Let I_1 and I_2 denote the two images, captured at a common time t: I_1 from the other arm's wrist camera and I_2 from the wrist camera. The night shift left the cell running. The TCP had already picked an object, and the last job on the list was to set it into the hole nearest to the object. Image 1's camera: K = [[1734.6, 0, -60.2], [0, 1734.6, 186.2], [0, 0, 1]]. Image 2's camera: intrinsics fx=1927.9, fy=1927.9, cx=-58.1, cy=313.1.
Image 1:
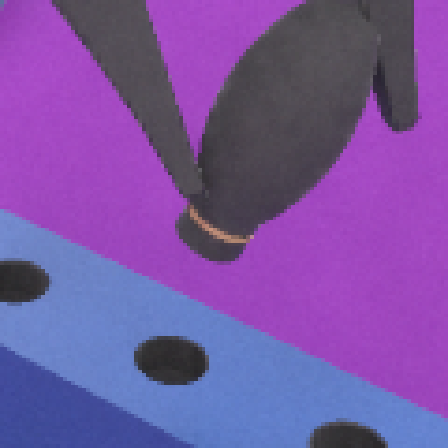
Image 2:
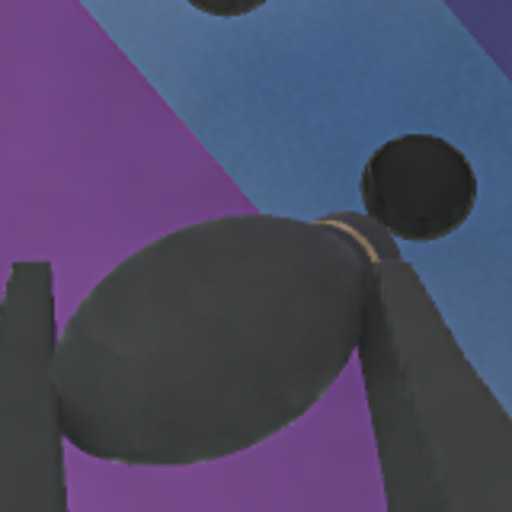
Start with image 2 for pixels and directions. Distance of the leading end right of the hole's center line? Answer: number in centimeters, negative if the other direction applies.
-0.27
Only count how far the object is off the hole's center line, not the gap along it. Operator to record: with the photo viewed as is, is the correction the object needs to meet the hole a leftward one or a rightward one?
Rightward
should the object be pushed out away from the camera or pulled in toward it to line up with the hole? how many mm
pulled in toward the camera, 0.9 mm
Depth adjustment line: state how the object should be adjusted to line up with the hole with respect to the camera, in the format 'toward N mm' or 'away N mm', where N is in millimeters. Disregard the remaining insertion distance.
toward 0.9 mm
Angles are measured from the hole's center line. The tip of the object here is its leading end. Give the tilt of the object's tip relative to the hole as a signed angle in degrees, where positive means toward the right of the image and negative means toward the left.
+22°
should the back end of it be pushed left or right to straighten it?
right
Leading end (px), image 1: (206, 240)
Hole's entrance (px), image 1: (171, 359)
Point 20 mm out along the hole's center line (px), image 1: (184, 227)
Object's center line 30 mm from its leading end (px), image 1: (336, 29)
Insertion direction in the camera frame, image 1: [0.00, 0.82, 0.58]
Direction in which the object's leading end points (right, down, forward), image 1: [-0.38, 0.77, 0.51]
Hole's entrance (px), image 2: (418, 188)
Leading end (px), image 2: (354, 263)
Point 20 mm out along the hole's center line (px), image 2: (391, 276)
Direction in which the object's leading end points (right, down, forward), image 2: [0.65, -0.28, 0.70]
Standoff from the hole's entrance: 1.76 cm
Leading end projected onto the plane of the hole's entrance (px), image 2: (381, 187)
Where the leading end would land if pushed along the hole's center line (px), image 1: (194, 356)
